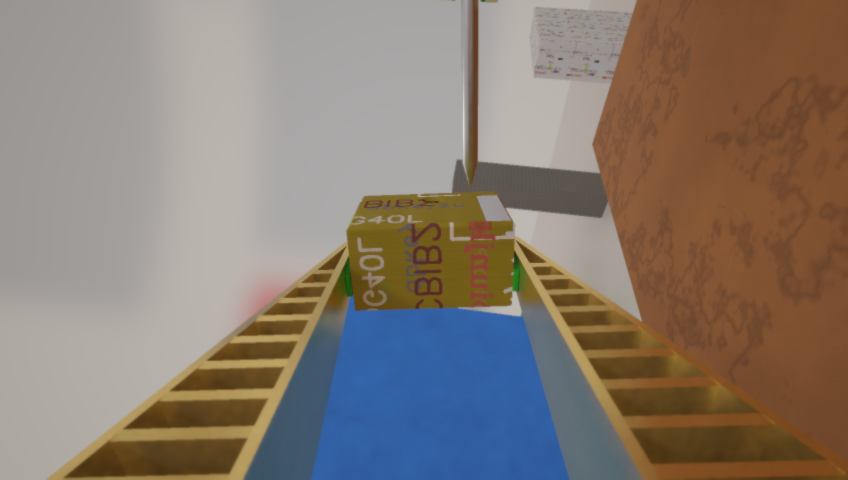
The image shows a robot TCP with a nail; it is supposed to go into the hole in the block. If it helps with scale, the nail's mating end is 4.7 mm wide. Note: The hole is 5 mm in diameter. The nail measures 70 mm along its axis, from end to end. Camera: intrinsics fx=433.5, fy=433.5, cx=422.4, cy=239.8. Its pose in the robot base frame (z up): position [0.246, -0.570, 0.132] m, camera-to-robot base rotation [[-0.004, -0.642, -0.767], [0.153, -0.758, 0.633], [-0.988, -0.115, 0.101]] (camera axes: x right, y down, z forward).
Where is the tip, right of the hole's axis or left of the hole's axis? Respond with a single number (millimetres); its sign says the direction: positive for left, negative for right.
-11.6
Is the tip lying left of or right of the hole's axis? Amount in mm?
right, 11.6 mm
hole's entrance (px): x=432, y=200
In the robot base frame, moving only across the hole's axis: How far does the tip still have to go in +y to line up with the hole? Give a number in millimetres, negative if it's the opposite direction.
-4.1
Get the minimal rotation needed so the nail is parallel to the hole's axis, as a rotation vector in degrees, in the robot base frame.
[0, 0, -1]
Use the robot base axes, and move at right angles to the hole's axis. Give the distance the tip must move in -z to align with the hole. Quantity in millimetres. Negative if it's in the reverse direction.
-11.2
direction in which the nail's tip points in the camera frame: [0.04, 0.94, 0.35]
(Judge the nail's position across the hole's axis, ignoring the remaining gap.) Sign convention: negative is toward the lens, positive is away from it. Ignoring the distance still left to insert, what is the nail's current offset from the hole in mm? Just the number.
3.1
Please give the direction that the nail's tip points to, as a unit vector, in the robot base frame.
[-0.87, -0.49, -0.11]
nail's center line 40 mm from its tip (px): x=469, y=44
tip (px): x=470, y=185
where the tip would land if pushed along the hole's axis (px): x=470, y=196
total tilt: 1 degree
